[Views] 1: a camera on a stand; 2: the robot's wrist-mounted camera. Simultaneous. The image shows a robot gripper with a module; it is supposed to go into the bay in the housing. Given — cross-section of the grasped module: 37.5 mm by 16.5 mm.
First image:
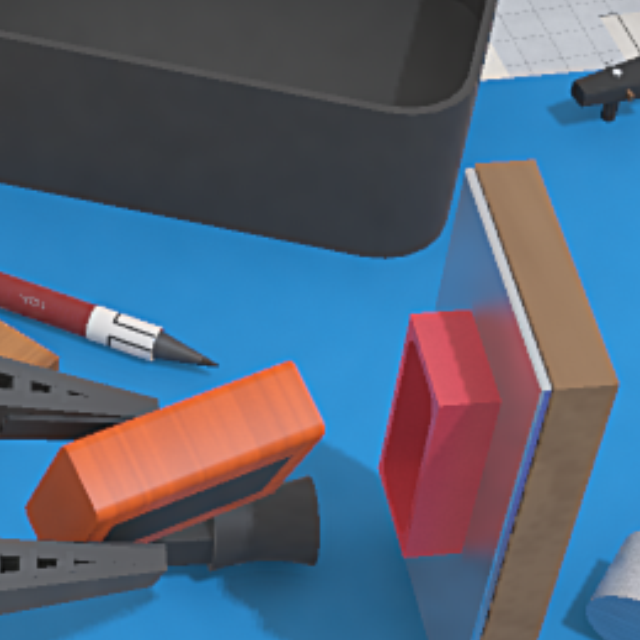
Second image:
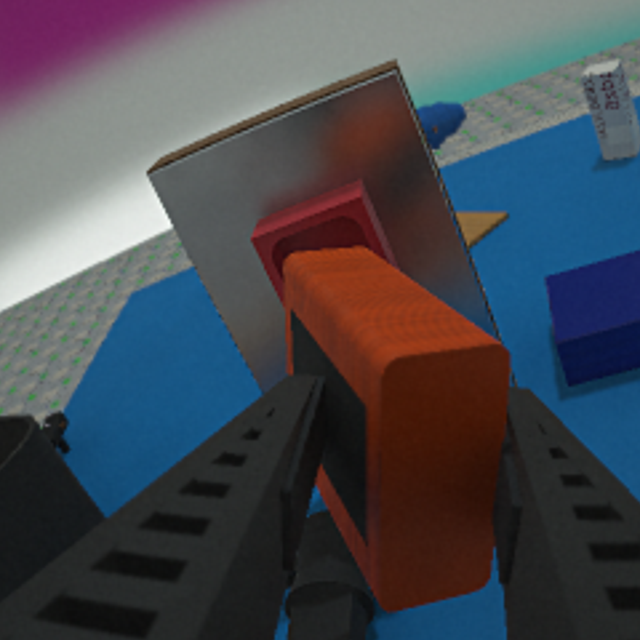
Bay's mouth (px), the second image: (347, 310)
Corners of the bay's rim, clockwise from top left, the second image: (264, 245), (354, 210), (423, 370), (340, 398)
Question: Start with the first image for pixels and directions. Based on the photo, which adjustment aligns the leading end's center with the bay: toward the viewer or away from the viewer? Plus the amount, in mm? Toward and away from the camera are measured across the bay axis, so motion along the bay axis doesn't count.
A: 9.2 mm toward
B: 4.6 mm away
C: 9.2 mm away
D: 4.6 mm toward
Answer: B
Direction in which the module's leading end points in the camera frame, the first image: [0.88, -0.36, 0.30]
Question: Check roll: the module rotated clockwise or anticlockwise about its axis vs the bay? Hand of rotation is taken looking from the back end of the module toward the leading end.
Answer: Clockwise
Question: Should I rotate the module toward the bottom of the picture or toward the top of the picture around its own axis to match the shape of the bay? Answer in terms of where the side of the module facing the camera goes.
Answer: Up
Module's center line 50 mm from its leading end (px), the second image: (441, 487)
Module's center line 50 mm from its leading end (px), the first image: (62, 513)
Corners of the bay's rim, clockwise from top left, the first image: (411, 330), (434, 405), (402, 542), (381, 468)
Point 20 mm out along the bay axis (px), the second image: (344, 355)
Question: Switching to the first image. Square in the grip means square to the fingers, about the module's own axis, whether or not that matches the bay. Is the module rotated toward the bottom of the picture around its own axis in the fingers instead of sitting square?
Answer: No
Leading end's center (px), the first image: (280, 429)
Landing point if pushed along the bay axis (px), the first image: (411, 418)
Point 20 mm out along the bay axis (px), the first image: (311, 446)
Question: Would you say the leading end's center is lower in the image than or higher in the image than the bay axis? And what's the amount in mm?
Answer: Higher, 4.0 mm
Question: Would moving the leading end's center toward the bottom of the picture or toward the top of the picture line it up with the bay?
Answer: Down
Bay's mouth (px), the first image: (407, 438)
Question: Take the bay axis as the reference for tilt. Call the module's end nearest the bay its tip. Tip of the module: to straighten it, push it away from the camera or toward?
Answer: Toward
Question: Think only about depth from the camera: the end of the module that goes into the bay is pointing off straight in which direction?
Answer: Away from the camera
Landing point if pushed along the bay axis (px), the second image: (336, 286)
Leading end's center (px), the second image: (330, 348)
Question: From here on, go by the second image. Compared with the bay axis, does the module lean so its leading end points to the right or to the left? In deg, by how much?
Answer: Left, 18°
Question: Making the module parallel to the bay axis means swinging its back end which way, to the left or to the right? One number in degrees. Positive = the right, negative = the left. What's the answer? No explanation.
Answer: -18
